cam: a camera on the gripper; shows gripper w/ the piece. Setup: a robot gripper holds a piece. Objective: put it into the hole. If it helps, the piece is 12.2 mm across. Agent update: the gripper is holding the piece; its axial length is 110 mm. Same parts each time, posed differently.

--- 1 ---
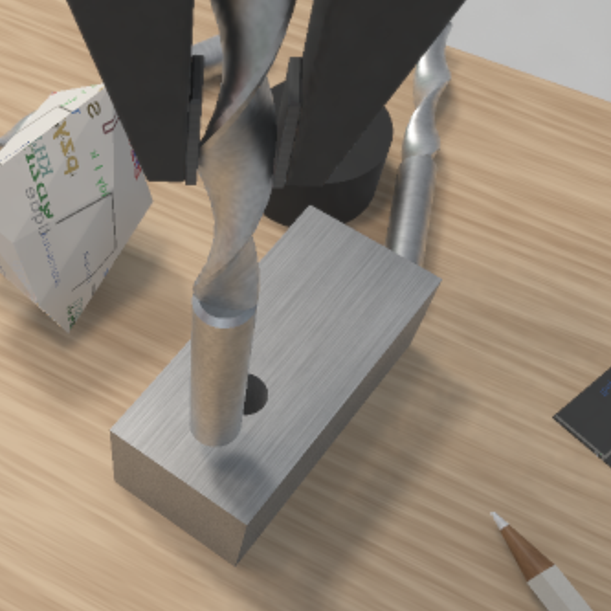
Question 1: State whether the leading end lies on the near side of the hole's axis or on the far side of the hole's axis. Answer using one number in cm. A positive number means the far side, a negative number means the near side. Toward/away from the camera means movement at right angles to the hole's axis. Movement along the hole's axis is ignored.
-1.64
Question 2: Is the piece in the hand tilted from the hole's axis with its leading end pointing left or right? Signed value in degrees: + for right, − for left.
+2
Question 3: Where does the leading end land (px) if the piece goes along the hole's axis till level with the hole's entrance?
x=212, y=446

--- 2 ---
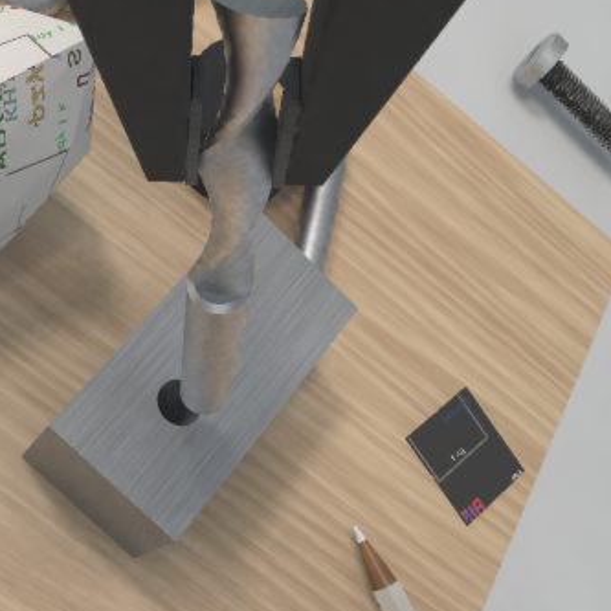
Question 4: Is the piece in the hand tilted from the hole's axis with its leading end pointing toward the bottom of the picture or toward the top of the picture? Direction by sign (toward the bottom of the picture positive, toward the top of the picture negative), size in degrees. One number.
+5
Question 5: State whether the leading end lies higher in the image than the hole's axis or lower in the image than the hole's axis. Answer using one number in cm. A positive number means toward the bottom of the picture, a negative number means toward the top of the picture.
+0.16
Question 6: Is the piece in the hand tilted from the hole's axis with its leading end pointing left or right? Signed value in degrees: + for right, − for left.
+21
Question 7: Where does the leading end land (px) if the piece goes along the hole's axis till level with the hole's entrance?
x=184, y=409

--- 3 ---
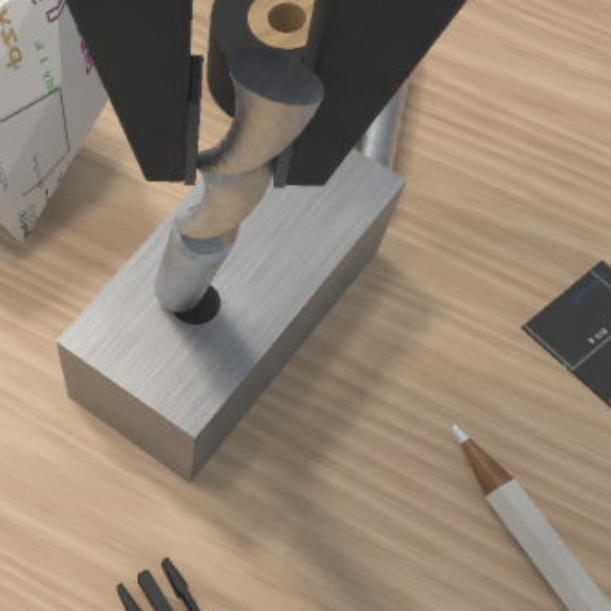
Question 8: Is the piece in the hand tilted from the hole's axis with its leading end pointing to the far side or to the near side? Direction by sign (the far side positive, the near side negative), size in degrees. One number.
+20
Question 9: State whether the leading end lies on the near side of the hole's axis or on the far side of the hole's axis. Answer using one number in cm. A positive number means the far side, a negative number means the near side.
+0.26
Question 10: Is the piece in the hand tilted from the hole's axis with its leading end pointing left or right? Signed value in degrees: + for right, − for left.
-6
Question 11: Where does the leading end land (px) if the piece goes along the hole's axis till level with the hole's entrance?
x=178, y=292
